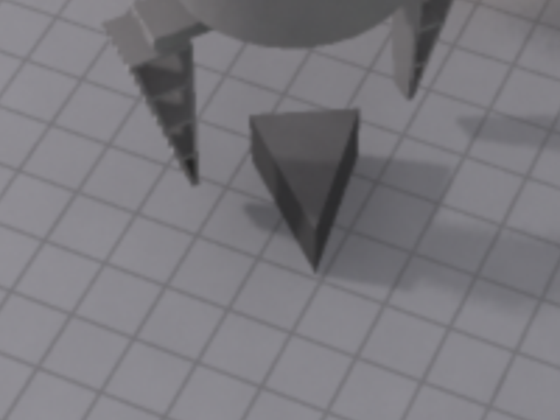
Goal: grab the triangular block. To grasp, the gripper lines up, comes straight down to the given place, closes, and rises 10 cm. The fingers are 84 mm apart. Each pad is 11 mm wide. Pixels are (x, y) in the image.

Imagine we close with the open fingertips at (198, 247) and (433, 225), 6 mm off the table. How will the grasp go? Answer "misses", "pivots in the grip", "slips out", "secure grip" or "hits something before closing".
secure grip
